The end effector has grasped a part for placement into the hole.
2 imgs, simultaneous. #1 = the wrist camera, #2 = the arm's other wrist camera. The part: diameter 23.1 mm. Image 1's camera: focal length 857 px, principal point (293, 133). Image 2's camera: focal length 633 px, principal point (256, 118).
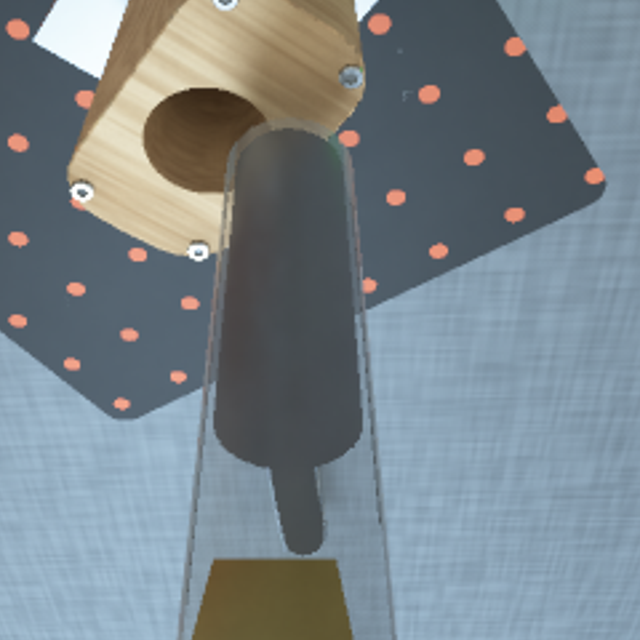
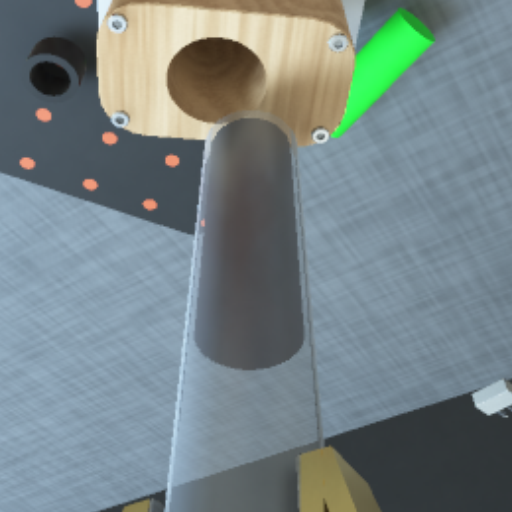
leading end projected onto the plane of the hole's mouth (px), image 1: (289, 139)
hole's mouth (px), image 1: (208, 142)
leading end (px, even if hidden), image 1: (289, 166)
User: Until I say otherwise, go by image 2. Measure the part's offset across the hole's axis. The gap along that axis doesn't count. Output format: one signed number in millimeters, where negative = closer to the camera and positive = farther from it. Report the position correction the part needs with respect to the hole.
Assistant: -12.7
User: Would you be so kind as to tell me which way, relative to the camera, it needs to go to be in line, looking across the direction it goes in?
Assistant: Toward the camera
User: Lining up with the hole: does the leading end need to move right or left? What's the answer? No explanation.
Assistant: left
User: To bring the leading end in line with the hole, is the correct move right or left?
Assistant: left
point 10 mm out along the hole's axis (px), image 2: (214, 104)
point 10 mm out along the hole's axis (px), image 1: (203, 174)
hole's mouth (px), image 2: (216, 82)
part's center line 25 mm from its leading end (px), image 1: (289, 260)
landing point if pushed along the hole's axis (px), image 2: (251, 125)
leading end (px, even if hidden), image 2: (251, 145)
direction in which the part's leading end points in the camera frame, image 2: [0.00, -0.57, 0.82]
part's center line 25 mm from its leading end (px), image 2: (250, 214)
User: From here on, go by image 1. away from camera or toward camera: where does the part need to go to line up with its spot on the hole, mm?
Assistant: away from camera, 2.2 mm
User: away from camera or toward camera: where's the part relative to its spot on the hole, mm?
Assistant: toward camera, 2.2 mm
